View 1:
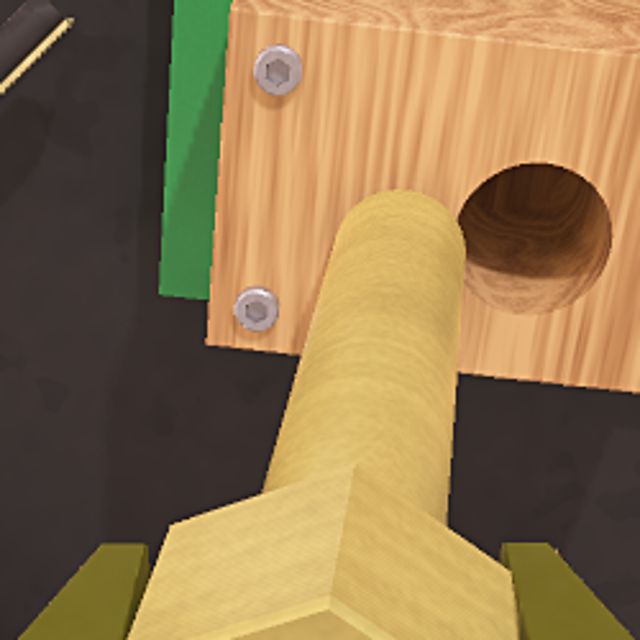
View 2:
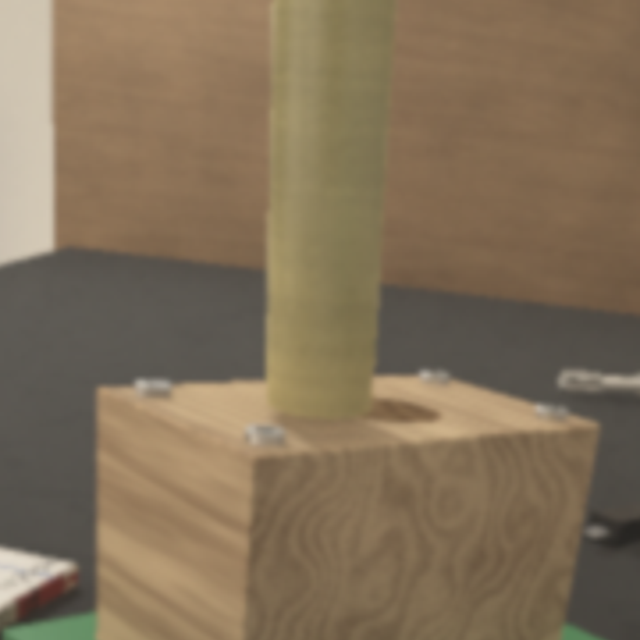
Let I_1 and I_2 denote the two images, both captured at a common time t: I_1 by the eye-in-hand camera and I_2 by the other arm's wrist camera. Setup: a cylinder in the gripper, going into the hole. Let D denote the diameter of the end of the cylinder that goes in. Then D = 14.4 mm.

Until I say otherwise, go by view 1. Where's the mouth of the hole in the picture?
(532, 241)

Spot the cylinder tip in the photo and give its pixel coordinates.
(399, 254)

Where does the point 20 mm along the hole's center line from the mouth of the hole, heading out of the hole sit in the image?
(550, 310)

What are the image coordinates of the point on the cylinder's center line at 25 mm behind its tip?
(382, 348)

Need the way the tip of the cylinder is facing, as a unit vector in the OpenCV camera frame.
[0.11, -0.52, 0.85]

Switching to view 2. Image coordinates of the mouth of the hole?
(384, 409)

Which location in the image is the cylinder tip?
(319, 403)

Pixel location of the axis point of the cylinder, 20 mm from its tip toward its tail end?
(325, 249)

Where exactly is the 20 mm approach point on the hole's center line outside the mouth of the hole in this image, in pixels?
(399, 267)

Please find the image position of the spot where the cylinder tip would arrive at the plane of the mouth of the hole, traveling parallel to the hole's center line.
(317, 418)

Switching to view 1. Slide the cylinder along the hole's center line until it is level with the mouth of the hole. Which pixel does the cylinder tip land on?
(399, 247)

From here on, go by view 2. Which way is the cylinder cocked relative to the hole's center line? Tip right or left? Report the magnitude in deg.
2° right

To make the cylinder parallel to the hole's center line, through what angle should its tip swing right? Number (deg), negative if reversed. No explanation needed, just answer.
-2

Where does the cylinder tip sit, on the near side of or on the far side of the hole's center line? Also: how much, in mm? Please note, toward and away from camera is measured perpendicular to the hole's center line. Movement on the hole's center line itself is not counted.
11 mm to the near side

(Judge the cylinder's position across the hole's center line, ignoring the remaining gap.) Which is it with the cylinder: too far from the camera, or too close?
Too close to the camera, 11 mm.

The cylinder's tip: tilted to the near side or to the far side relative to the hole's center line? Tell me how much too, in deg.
4° to the far side
